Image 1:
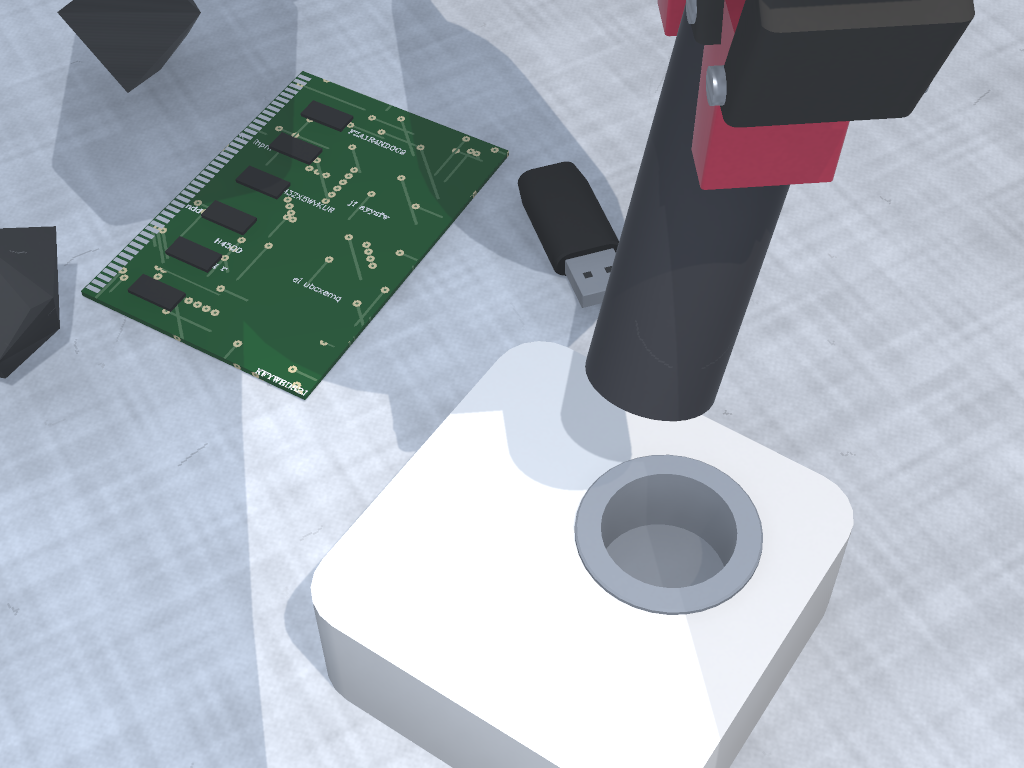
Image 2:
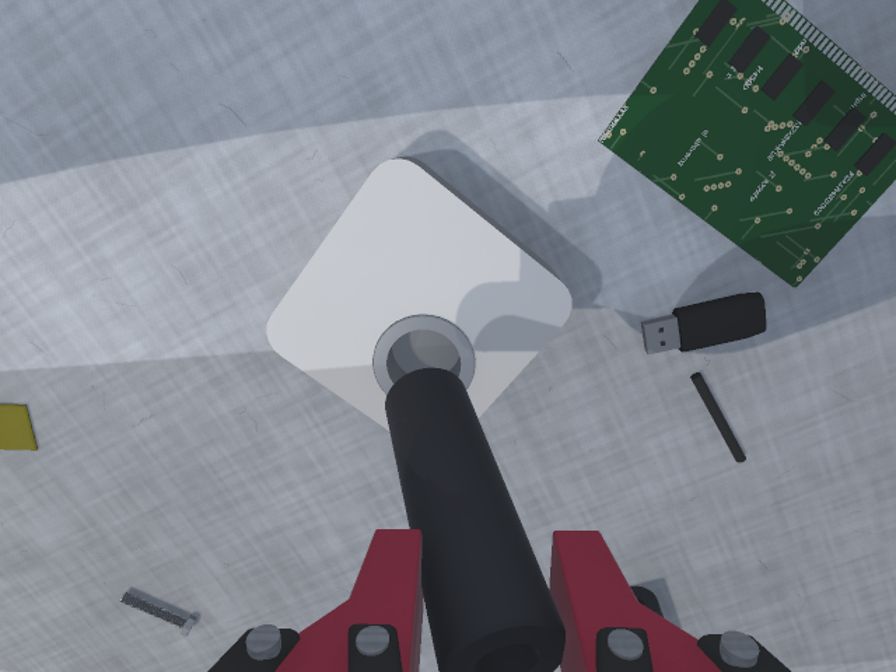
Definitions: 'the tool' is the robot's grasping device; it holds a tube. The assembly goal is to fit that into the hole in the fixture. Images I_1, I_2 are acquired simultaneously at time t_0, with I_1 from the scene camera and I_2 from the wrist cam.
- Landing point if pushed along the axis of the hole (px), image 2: [432, 348]
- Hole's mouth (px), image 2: [423, 364]
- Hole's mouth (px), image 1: [668, 529]
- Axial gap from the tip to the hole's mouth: 4.08 cm
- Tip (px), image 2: [426, 402]
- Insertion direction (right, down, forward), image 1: [0.01, 0.62, 0.79]
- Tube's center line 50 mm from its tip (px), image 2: [475, 562]
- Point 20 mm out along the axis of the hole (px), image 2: [420, 389]
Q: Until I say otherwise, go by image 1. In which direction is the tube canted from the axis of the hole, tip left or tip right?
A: Left
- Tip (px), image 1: [650, 378]
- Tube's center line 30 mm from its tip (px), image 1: [700, 221]
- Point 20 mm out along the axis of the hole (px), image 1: [677, 465]
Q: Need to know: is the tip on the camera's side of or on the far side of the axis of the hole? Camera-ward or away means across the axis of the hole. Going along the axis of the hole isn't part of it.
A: Far side
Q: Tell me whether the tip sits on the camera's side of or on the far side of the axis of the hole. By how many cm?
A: Far side, 0.15 cm
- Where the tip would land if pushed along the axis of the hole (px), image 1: [635, 518]
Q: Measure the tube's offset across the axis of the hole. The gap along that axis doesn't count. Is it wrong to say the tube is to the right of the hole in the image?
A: Yes
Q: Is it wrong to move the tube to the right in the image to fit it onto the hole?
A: No
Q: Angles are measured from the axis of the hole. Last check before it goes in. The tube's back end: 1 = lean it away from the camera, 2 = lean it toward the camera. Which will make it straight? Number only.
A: 2
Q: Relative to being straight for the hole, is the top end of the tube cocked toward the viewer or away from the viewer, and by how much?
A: Away from the viewer, 16°
